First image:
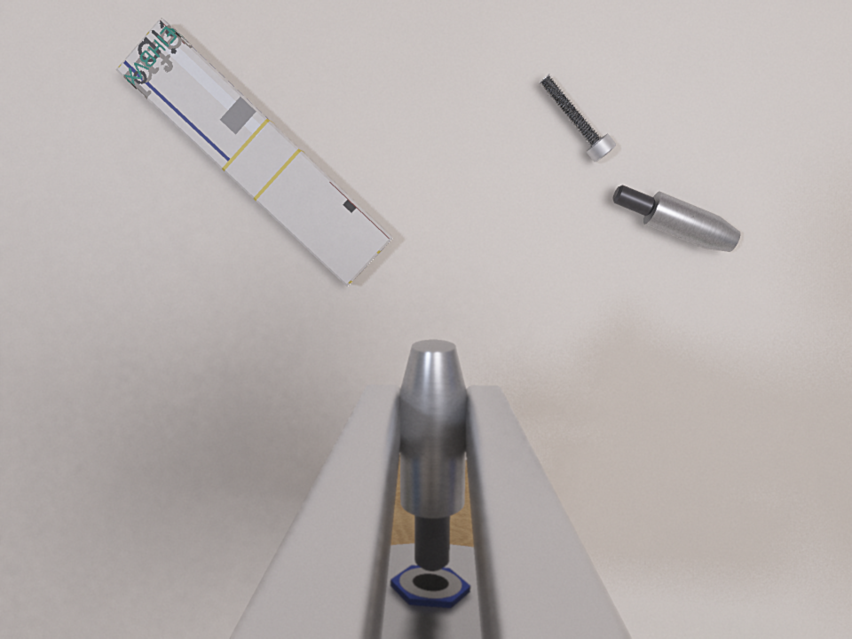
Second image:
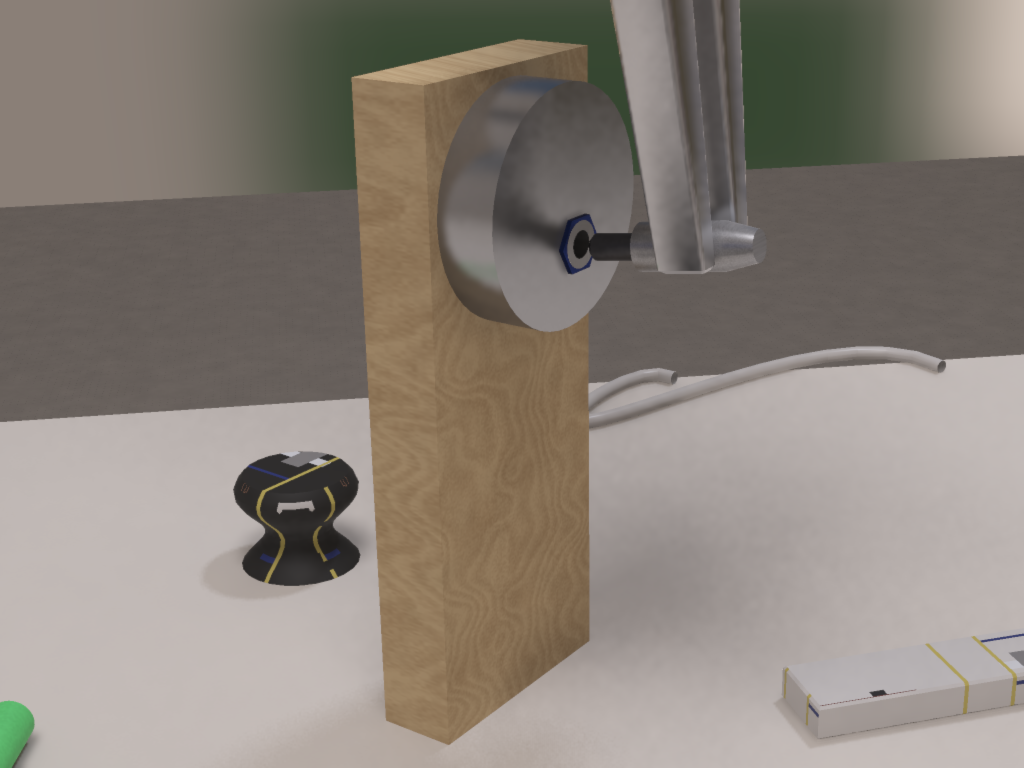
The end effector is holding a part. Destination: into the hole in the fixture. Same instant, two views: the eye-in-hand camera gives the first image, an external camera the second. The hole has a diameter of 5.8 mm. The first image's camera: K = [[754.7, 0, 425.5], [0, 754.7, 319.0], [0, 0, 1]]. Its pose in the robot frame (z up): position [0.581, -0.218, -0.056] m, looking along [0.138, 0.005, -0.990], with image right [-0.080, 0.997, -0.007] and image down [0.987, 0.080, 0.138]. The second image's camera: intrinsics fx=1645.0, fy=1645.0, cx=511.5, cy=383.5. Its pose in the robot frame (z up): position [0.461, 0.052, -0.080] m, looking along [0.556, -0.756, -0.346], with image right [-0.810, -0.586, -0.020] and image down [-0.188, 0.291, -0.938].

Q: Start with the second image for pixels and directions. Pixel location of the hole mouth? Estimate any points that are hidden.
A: (581, 244)
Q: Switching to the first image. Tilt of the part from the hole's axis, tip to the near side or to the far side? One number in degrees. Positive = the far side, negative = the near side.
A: 8
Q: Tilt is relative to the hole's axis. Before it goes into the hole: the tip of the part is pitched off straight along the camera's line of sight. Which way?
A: Away from the lens
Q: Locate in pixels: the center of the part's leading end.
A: (432, 564)
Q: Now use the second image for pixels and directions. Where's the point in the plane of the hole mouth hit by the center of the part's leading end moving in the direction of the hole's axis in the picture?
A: (581, 244)
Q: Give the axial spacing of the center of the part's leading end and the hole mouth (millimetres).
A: 3.0 mm
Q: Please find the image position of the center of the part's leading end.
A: (593, 247)
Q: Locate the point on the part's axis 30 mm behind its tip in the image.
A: (730, 246)
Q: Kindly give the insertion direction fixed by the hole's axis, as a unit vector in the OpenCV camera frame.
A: [-0.81, -0.19, 0.56]
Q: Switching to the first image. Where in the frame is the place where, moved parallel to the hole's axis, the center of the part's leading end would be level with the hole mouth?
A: (430, 582)
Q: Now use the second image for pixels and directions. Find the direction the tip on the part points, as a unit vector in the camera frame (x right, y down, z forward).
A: [-0.84, -0.04, 0.54]
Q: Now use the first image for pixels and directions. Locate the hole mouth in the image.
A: (430, 582)
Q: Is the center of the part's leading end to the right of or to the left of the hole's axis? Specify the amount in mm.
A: 0.0 mm
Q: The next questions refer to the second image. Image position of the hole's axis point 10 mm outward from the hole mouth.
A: (623, 251)
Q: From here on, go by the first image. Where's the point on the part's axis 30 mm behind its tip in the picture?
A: (433, 385)
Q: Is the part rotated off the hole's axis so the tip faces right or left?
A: right
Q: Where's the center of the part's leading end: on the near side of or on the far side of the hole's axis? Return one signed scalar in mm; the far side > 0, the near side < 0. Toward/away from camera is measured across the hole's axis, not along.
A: 0.1
